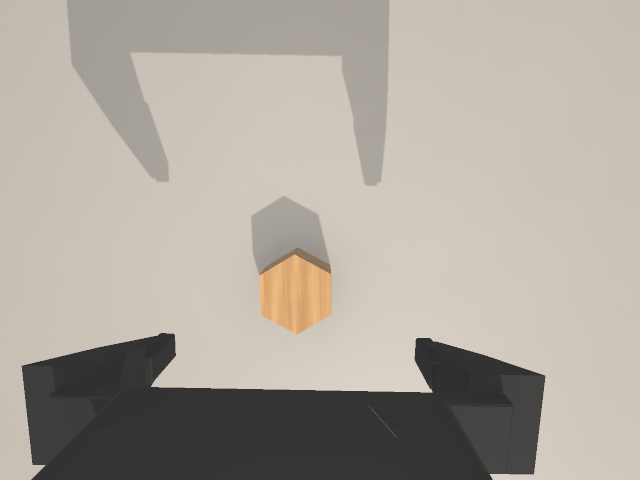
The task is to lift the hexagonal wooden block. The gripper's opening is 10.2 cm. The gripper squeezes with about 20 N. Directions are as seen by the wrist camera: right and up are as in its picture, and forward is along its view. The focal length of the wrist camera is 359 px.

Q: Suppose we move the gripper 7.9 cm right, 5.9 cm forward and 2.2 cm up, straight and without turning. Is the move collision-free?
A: No.

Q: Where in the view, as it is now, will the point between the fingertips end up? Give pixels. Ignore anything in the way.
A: [435, 280]

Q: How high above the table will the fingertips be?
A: -0.6 cm
